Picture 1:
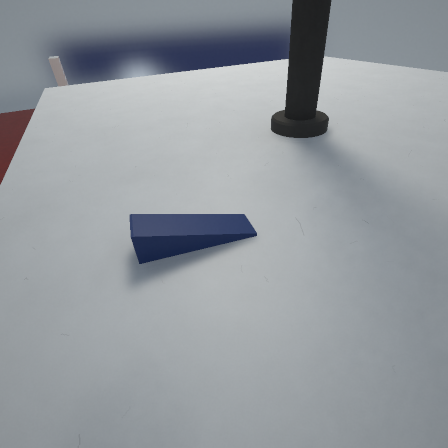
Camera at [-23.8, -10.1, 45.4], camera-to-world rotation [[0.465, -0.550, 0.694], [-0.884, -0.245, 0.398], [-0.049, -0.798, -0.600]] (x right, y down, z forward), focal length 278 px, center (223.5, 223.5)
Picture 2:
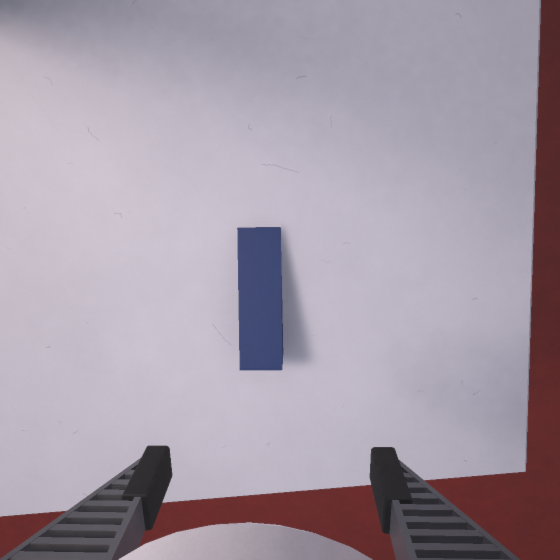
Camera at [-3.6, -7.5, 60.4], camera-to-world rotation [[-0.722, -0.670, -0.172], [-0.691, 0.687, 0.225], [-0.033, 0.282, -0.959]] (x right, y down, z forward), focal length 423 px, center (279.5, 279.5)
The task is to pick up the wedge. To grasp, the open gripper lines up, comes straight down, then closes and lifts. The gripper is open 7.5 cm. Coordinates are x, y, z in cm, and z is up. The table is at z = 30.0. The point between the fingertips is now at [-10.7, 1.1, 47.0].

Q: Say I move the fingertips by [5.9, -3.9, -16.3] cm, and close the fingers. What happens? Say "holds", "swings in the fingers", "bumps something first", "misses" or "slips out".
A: misses

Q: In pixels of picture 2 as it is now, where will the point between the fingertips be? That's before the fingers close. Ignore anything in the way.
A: [259, 217]

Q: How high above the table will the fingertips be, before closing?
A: 0.7 cm

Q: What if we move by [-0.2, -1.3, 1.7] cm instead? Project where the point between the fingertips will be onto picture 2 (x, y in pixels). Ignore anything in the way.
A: [298, 475]

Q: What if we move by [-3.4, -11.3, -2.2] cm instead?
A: [541, 301]

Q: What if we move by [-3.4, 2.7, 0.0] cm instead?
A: [285, 552]

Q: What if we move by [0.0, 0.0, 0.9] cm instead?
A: [268, 479]

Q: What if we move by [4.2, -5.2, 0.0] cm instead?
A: [285, 293]

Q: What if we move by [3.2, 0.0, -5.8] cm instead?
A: [229, 342]

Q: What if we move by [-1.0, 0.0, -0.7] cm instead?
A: [288, 464]
